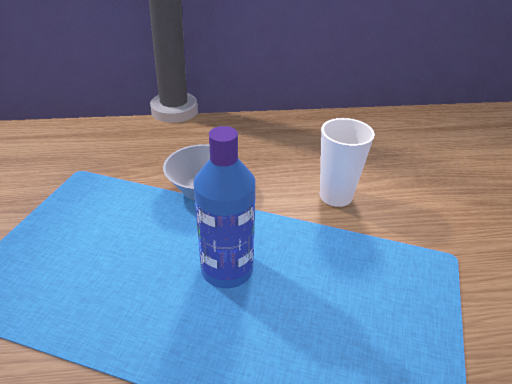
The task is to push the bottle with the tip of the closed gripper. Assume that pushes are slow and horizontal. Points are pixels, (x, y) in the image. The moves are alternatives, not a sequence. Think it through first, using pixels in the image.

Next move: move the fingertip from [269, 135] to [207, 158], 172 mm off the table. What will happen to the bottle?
Center of mass: [225, 220]
The push is 172 mm up, and the edge of the base is 32 mm past the center of mass.
Tipping takes table friction over about 0.2, and most tables have more.
Answer: It starts to tip over.

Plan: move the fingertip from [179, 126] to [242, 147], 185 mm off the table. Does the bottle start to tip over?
Center of mass: [225, 220]
The push is 185 mm up, and the edge of the base is 32 mm past the center of mass.
Tipping takes table friction over about 0.2, and most tables have more.
Answer: Yes.
